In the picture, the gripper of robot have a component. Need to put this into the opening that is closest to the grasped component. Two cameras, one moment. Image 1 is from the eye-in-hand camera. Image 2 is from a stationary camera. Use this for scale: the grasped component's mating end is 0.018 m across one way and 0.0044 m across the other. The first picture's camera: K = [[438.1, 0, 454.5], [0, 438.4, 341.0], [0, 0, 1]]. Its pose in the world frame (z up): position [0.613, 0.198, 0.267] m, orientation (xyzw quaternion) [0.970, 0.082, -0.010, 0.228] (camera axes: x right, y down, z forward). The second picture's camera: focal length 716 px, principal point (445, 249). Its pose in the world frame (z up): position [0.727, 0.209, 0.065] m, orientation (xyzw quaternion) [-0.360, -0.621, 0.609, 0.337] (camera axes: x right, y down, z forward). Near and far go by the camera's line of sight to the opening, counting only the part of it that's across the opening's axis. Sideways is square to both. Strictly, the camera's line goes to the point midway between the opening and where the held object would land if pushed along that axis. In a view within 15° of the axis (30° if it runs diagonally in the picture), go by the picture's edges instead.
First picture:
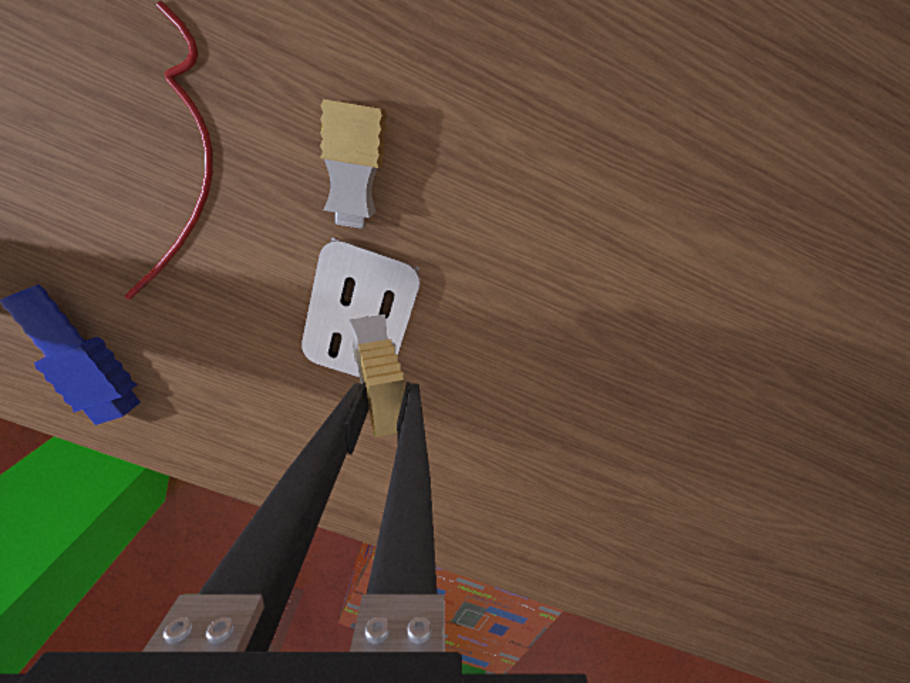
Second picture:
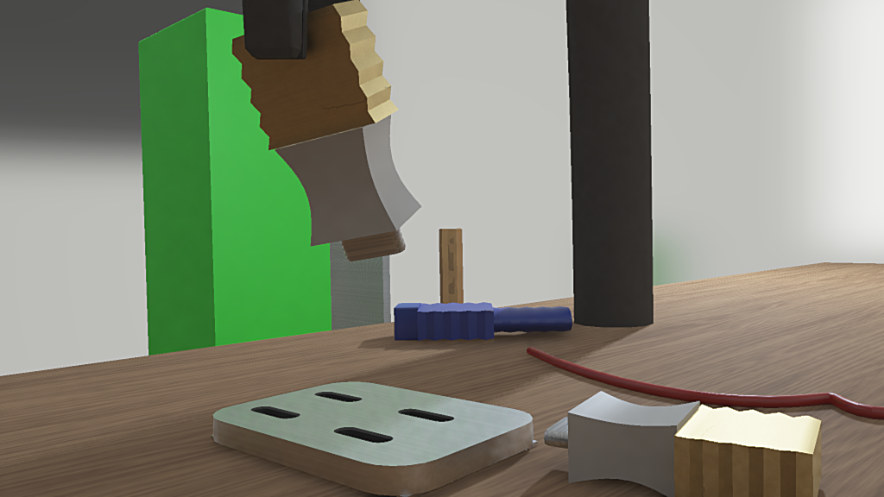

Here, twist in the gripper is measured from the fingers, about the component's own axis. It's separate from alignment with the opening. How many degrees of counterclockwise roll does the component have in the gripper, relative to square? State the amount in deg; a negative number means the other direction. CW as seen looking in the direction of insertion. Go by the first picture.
-1
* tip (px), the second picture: (376, 254)
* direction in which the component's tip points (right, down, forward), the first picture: [-0.30, -0.55, 0.78]
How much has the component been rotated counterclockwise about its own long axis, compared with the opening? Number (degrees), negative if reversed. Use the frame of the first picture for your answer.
19
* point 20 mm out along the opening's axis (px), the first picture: (380, 317)
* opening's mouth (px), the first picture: (386, 305)
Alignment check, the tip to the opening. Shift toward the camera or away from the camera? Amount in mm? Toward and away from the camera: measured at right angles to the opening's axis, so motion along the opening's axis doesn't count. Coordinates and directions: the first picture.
4.7 mm away
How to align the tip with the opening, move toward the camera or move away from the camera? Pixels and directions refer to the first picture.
away
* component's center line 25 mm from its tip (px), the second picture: (346, 167)
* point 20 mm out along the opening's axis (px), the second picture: (361, 362)
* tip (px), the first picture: (367, 329)
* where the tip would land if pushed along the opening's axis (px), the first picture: (386, 296)
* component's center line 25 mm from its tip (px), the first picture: (374, 356)
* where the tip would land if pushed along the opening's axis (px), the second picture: (380, 436)
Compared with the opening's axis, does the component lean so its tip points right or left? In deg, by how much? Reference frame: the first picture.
22° left
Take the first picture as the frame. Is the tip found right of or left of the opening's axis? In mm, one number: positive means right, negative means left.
-2.8
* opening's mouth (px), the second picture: (362, 434)
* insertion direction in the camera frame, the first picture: [0.06, -0.44, 0.90]
